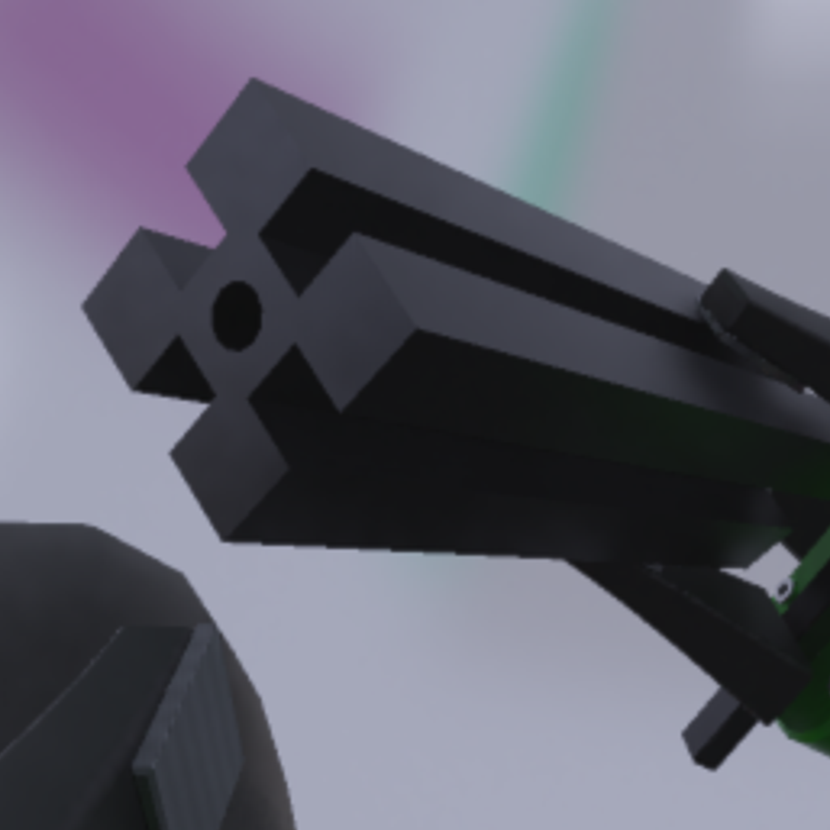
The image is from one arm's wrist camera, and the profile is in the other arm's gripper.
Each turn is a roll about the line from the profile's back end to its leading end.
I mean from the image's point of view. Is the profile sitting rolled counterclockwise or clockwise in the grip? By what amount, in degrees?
11 degrees clockwise
